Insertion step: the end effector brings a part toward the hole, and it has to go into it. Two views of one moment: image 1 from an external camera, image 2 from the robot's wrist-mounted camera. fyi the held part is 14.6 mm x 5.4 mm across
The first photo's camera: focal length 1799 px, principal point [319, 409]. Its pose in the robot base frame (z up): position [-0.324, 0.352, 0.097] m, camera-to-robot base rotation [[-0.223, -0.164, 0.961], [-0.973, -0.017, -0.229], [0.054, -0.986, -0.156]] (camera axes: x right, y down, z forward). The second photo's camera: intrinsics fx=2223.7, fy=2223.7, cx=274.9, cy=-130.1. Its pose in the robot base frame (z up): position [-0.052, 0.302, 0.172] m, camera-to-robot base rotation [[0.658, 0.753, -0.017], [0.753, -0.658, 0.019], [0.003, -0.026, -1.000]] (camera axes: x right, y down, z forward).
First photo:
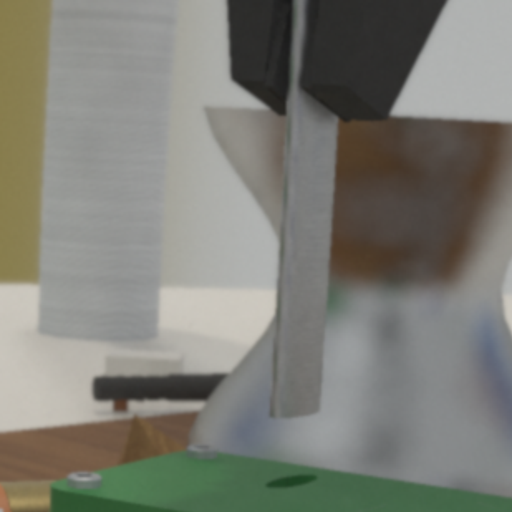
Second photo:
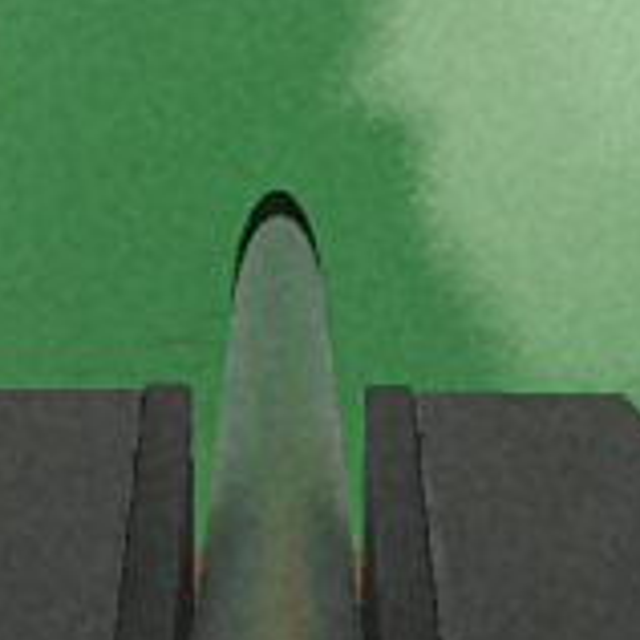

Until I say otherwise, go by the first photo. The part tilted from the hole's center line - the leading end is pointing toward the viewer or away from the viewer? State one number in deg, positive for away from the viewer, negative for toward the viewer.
0
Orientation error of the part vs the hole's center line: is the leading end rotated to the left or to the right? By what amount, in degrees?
0 degrees
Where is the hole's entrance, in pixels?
[291, 481]
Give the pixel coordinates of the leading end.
[295, 413]
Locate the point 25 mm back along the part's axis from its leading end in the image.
[303, 263]
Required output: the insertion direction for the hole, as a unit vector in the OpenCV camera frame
[-0.05, 0.99, 0.16]
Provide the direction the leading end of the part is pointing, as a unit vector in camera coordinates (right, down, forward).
[-0.06, 0.99, 0.16]
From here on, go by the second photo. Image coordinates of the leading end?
[278, 349]
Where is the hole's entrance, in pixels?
[277, 313]
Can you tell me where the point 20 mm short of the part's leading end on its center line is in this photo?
[278, 432]
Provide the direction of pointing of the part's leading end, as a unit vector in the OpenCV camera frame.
[0.00, 0.02, 1.00]
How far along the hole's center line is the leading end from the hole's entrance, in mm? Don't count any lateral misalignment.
11.6 mm
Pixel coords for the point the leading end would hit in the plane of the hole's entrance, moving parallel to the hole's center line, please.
[278, 312]
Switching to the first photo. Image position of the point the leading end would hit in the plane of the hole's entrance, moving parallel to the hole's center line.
[291, 481]
